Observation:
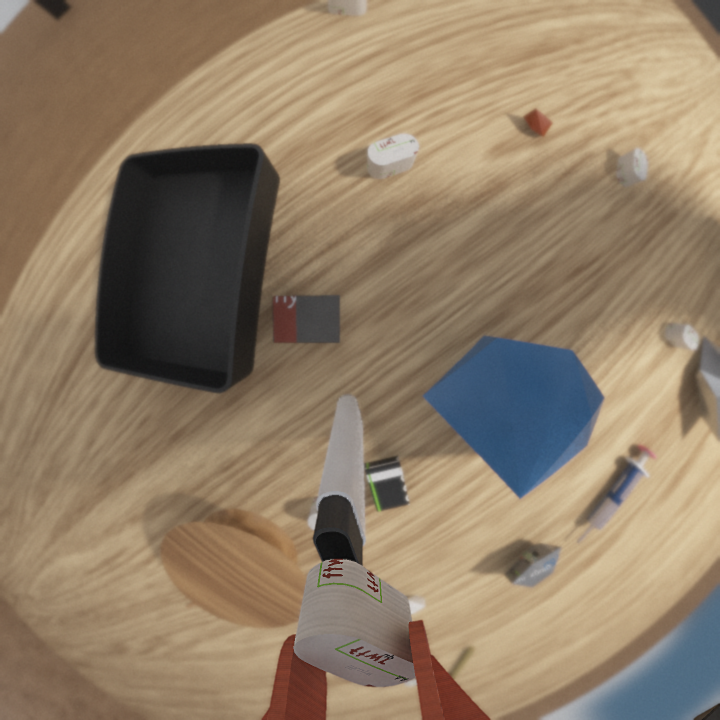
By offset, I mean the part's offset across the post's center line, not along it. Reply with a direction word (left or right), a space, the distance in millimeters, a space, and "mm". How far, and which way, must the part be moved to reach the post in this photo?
left 5 mm
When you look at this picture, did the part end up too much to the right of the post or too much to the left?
right
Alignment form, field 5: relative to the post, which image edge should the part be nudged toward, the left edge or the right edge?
Left edge
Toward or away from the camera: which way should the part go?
Toward the camera
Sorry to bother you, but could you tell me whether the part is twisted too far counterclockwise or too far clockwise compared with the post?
Counterclockwise
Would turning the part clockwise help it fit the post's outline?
Yes.
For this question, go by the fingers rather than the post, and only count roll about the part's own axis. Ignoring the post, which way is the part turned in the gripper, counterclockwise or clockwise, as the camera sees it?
It's turned counterclockwise in the gripper.
